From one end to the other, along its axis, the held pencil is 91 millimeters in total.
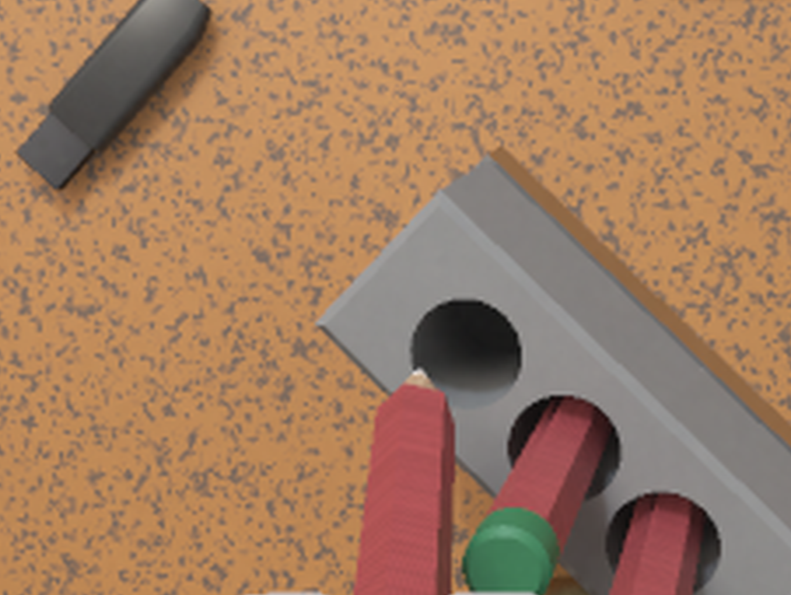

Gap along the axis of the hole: 17.9 mm

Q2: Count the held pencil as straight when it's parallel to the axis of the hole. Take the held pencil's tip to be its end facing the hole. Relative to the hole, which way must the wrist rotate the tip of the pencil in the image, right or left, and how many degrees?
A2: Right, 10 degrees

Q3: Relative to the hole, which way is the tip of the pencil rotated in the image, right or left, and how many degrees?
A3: Left, 10 degrees

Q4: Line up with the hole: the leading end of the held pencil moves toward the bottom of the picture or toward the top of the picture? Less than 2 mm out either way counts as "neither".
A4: neither
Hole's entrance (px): x=465, y=354

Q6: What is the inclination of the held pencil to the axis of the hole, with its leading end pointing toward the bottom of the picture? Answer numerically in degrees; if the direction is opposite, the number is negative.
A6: -12

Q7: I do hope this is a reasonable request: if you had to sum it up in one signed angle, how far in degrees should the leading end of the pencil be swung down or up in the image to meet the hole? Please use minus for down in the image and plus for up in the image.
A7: -12°
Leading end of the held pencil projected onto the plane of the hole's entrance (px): x=445, y=345
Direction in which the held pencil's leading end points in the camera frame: [0.08, -0.42, 0.90]
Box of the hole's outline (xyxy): [410, 299, 521, 408]
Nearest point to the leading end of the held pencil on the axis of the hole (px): x=441, y=382
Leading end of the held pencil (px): x=419, y=373
